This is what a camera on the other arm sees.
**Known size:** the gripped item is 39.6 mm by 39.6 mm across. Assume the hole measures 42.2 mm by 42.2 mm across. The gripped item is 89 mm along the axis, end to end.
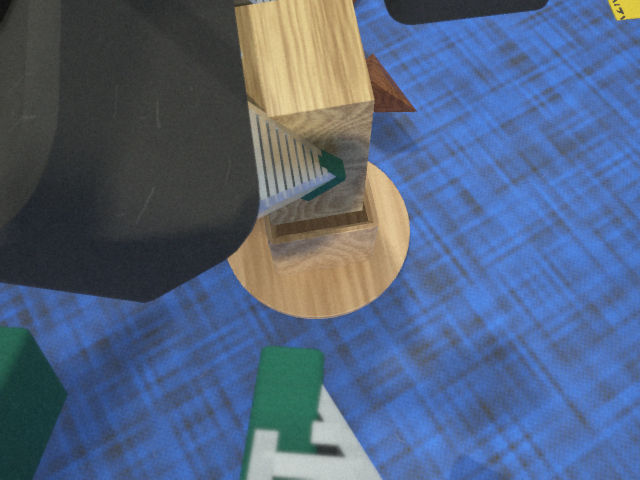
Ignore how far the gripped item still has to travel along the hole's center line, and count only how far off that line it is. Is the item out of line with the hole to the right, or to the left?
left
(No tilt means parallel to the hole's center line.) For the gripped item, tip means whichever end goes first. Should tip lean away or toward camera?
toward
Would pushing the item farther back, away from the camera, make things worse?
No
